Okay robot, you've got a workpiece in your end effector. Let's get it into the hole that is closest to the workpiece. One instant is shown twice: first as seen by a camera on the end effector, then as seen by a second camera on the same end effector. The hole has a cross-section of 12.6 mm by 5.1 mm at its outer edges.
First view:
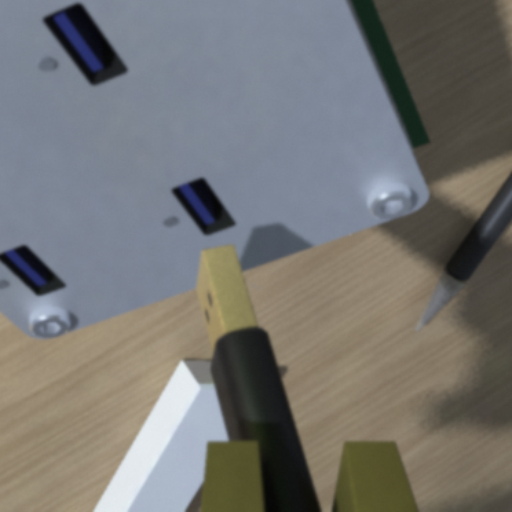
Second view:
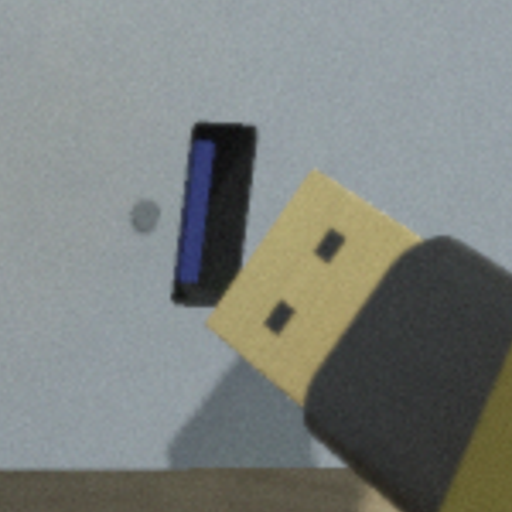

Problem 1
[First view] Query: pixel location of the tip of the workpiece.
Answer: (214, 266)

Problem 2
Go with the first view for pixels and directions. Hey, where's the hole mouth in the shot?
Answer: (204, 207)

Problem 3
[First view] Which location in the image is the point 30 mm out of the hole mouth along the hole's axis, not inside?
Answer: (237, 401)

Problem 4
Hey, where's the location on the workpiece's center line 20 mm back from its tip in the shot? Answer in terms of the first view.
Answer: (254, 408)

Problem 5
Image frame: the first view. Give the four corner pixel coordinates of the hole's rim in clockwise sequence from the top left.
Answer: (169, 189), (203, 176), (237, 224), (205, 236)

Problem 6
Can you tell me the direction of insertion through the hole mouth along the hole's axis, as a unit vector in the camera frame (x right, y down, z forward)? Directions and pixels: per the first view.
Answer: [-0.11, -0.72, 0.69]

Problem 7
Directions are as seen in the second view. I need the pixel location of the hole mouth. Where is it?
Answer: (214, 215)

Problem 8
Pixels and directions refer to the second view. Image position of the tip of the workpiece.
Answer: (279, 259)

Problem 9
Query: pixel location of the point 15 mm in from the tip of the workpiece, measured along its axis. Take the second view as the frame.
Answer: (418, 363)

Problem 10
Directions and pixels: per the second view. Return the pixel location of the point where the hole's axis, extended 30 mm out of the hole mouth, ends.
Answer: (494, 314)

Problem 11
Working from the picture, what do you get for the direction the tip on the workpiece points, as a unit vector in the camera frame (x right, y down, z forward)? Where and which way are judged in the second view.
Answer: [-0.32, -0.38, 0.87]

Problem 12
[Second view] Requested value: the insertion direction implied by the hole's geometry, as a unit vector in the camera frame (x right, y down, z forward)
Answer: [-0.31, -0.18, 0.93]

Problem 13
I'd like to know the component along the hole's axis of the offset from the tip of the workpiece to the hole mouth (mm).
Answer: 9.2

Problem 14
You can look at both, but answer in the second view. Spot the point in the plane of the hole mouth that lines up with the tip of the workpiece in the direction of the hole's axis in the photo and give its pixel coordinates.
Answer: (207, 232)

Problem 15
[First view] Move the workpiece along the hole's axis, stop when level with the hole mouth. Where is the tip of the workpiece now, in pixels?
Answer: (205, 213)

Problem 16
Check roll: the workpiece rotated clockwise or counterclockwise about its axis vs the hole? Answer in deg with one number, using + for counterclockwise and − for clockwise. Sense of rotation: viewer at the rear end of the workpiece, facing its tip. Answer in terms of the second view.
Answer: -25

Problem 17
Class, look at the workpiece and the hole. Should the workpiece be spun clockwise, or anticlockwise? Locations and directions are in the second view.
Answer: anticlockwise

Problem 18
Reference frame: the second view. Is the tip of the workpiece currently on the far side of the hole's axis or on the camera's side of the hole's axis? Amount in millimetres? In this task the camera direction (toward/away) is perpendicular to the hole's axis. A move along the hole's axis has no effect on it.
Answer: 0.0 mm

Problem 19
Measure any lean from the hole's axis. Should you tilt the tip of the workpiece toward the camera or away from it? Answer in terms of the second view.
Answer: away

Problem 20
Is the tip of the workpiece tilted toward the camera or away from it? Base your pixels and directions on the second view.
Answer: toward

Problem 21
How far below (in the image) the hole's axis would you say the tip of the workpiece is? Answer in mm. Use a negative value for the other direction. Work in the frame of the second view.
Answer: +1.3

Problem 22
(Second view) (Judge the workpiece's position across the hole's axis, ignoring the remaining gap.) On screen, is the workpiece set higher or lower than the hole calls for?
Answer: lower

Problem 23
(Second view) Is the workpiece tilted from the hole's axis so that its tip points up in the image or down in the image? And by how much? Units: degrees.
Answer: 11 degrees up

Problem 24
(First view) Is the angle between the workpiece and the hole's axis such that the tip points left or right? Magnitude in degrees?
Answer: 6 degrees left

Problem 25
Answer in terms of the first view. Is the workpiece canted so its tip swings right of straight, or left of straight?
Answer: Left

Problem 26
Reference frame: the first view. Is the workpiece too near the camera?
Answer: No

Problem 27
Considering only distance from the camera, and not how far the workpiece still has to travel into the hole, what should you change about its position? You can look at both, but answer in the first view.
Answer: Move it closer to the camera
